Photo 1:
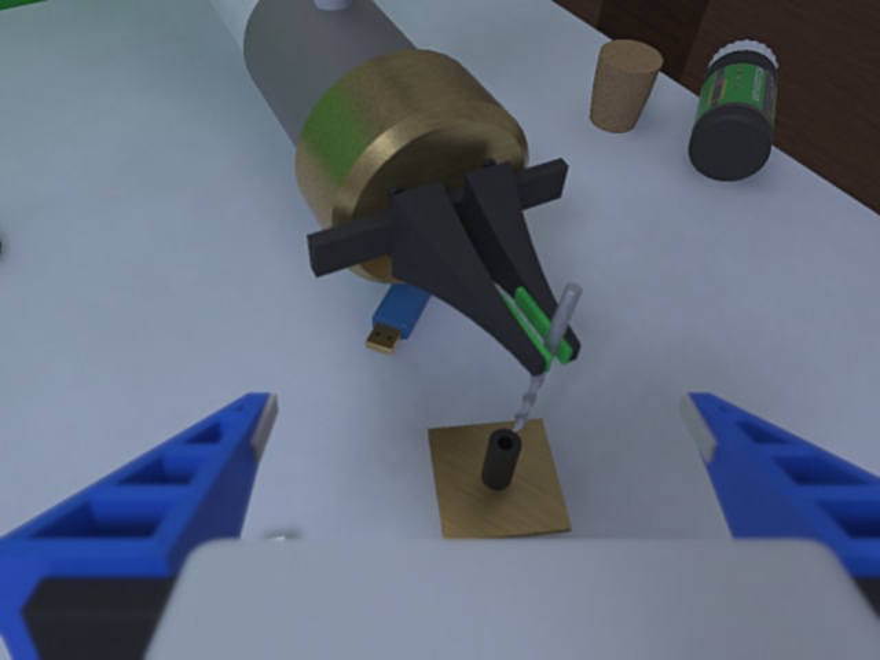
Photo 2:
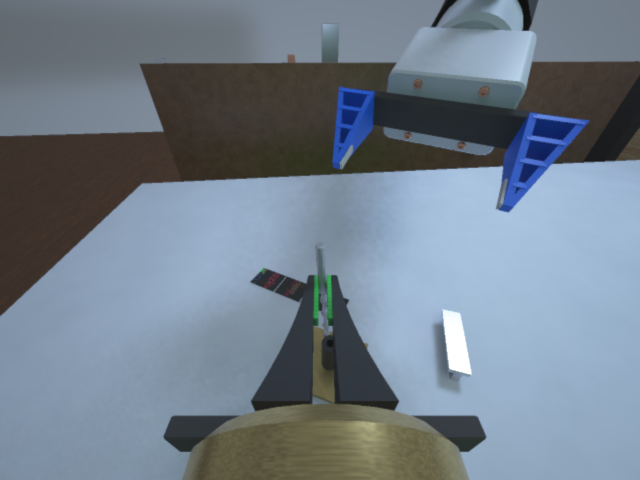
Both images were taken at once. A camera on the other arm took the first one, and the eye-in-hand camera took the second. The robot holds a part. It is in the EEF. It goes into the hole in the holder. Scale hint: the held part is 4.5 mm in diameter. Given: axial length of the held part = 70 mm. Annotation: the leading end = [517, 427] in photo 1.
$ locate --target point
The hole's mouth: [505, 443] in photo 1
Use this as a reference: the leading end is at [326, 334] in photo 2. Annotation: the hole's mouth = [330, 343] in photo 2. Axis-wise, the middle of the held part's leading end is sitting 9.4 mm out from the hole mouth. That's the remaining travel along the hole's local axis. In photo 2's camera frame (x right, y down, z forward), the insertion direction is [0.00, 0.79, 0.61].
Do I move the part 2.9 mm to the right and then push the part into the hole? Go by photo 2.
No. Tilt the part's upper end 3 degrees to the right, pivoting on its leading end. Then make that move, and push it straight in.
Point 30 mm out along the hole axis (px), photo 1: [517, 394]
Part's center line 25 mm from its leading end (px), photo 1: [534, 385]
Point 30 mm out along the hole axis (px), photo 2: [331, 314]
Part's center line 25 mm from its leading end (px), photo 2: [324, 308]
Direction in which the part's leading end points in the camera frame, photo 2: [0.06, 0.81, 0.58]
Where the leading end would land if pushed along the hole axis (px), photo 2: [326, 342]
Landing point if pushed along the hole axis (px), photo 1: [513, 441]
